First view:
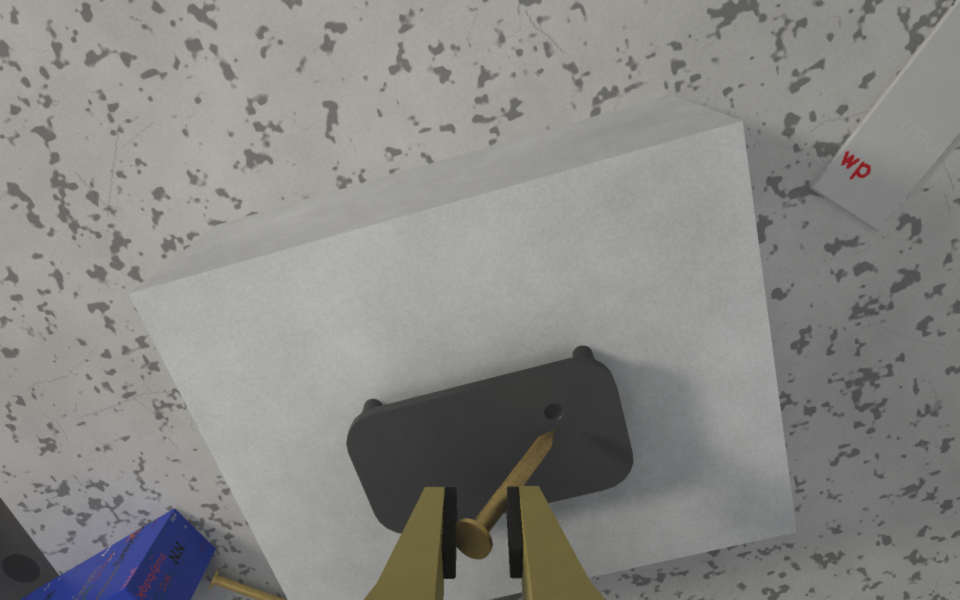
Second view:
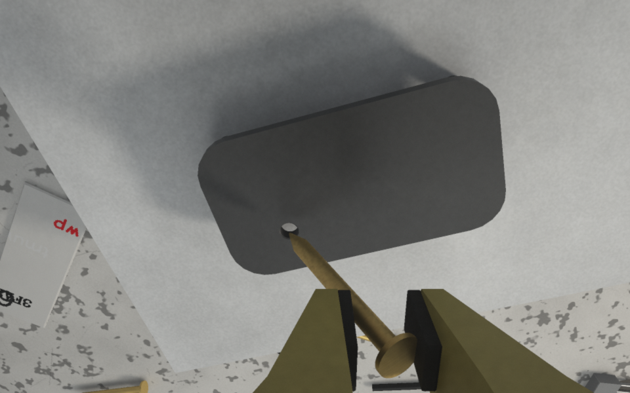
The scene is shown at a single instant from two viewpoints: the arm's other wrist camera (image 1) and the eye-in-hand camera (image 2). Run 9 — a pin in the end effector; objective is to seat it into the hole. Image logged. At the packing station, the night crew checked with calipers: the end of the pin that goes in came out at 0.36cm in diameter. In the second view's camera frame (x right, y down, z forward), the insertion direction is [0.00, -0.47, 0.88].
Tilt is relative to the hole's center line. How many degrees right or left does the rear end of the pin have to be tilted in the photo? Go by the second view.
28° left.

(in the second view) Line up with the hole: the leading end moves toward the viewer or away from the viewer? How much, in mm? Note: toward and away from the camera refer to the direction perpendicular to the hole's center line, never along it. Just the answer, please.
away, 2 mm

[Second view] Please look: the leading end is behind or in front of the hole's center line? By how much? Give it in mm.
in front, 2 mm
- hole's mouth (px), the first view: (553, 412)
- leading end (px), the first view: (553, 431)
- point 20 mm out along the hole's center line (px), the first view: (564, 463)
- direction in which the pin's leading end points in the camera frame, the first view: [0.46, -0.34, 0.82]
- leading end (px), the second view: (290, 233)
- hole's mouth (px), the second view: (289, 231)
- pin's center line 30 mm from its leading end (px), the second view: (364, 317)
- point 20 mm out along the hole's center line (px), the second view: (283, 285)
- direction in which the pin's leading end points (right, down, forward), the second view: [-0.47, -0.42, 0.78]
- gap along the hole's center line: 5 mm
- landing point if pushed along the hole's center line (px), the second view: (290, 223)
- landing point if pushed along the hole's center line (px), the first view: (551, 420)
